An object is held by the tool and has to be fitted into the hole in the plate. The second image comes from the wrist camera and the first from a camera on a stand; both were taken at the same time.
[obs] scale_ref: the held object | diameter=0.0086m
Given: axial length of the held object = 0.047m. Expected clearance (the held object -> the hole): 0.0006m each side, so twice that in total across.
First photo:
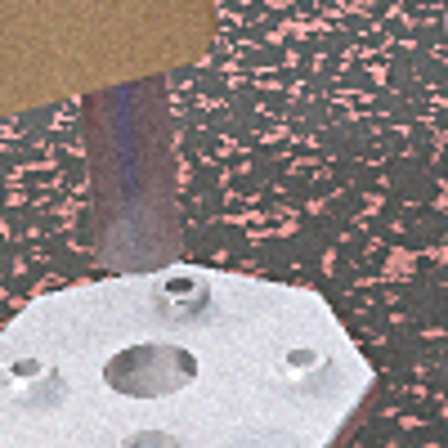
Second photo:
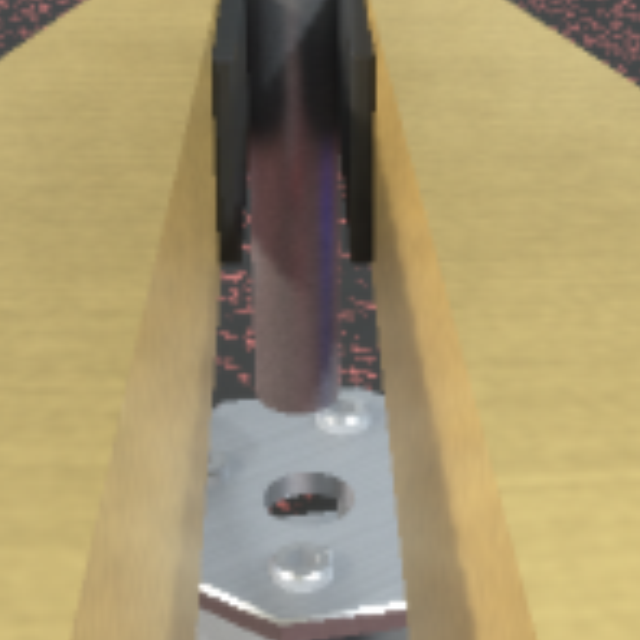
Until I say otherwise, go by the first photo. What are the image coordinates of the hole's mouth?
(150, 370)
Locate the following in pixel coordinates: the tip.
(138, 251)
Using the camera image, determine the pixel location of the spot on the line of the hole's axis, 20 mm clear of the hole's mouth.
(136, 205)
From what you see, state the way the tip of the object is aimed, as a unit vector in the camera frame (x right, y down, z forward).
[0.00, 0.82, 0.57]
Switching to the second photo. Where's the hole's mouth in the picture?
(309, 498)
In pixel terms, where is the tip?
(298, 391)
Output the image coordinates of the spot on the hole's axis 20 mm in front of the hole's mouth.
(306, 340)
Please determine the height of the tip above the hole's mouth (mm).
14.0 mm
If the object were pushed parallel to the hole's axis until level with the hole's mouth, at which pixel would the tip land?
(300, 498)
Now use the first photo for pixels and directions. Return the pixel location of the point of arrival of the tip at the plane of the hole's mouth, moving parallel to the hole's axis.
(148, 365)
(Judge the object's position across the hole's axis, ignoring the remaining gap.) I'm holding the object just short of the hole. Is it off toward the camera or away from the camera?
It's off away from the camera.
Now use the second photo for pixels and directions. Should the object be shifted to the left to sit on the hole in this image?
No
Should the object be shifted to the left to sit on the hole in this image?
No
